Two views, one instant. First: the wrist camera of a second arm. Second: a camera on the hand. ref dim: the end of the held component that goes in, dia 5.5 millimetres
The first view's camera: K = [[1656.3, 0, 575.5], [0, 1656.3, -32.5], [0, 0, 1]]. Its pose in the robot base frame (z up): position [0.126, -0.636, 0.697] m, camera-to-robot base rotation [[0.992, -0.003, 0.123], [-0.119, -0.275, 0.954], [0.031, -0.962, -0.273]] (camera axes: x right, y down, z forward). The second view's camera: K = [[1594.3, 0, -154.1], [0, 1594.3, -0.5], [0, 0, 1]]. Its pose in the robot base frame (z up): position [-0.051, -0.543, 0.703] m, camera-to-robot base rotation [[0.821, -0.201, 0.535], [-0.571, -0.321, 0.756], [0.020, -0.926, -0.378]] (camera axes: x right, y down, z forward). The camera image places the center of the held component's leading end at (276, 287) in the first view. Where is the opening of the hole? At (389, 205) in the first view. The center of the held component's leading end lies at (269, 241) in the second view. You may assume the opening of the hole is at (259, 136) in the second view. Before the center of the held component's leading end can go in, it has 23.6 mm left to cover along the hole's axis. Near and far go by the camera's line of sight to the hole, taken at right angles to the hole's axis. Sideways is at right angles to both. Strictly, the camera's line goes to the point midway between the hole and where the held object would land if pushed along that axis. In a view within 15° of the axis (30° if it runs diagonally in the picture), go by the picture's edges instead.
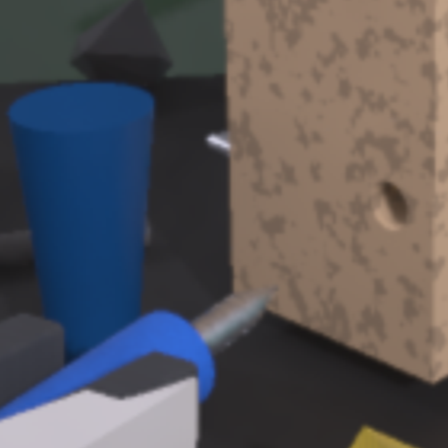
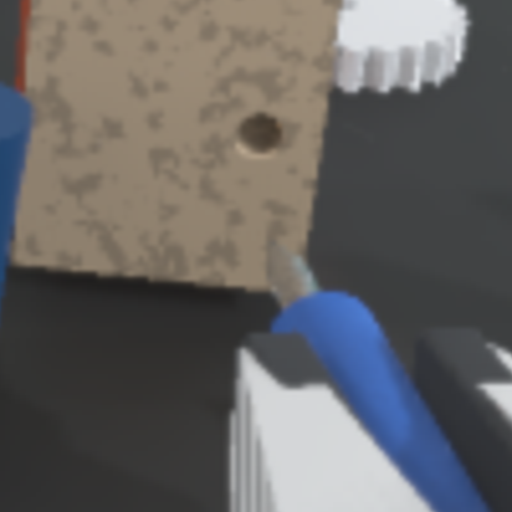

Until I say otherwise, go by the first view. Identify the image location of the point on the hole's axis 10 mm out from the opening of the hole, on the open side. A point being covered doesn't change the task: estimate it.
(342, 226)
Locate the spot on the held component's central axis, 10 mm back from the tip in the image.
(233, 316)
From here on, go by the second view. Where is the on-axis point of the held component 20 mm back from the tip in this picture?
(313, 322)
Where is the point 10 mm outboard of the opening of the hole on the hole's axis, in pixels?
(264, 166)
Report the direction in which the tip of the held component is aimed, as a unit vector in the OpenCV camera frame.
[-0.04, -0.39, 0.92]
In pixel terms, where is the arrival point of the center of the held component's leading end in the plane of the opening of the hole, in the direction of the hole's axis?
(257, 163)
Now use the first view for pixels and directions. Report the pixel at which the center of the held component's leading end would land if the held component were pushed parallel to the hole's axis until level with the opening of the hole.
(390, 234)
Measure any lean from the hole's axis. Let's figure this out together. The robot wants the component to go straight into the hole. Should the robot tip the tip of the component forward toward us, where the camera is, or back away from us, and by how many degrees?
Forward toward us, 9.5 degrees.
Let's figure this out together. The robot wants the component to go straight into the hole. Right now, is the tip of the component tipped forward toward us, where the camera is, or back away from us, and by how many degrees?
Back away from us, 9.5 degrees.
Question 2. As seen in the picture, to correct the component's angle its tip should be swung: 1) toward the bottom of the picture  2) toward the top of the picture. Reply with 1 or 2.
1
